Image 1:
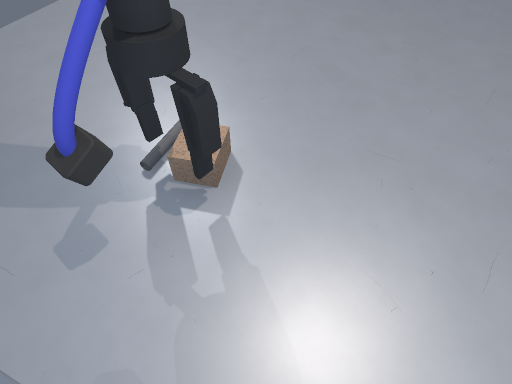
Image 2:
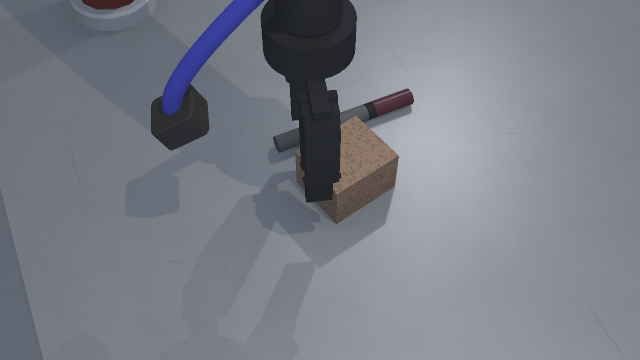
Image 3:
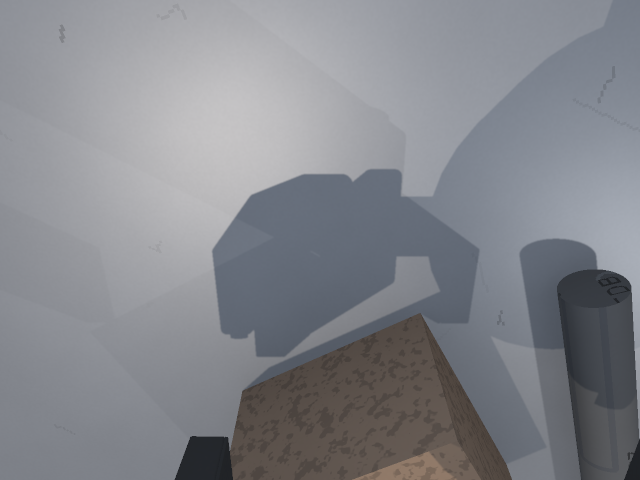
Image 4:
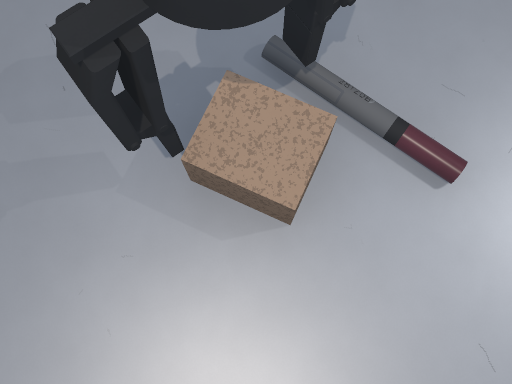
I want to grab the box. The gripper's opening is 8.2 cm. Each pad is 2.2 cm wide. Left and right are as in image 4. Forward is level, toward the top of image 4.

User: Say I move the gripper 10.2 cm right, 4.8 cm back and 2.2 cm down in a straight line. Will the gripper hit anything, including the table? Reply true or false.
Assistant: true
